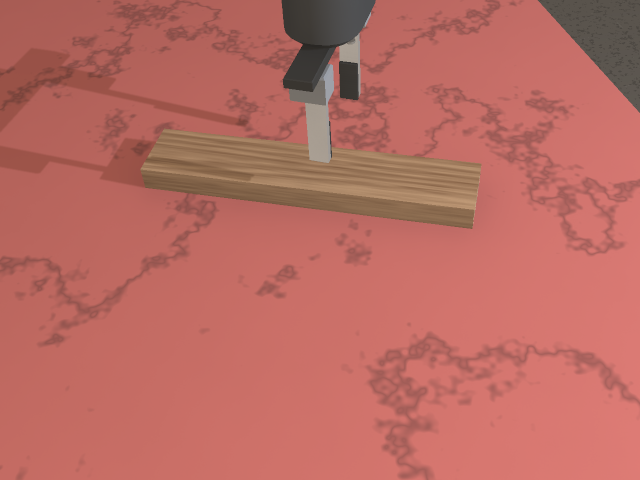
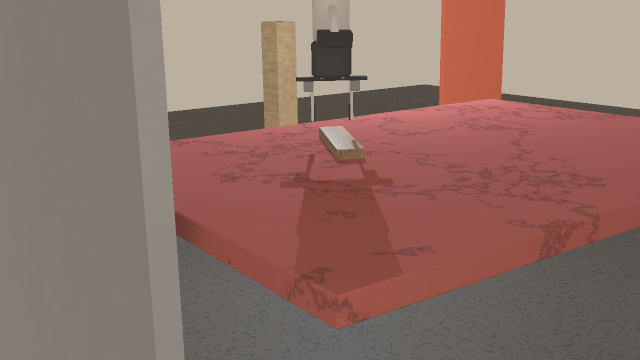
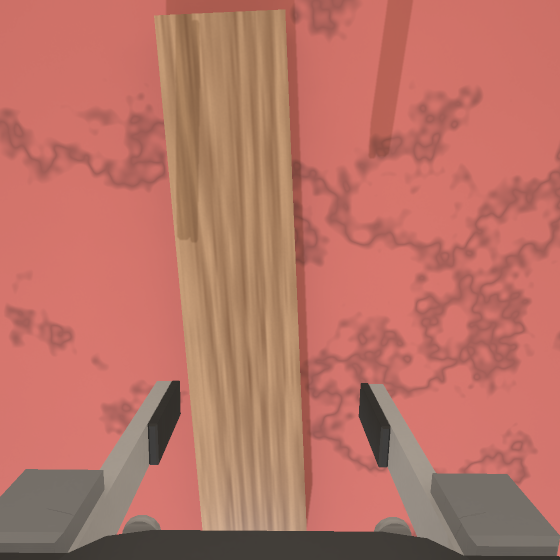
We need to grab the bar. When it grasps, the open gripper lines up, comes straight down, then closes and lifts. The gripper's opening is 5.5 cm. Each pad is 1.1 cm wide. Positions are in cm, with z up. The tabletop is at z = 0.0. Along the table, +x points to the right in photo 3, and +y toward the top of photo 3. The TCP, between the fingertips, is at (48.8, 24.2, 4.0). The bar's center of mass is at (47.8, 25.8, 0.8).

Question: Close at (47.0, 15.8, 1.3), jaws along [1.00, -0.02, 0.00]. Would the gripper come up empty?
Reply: Yes
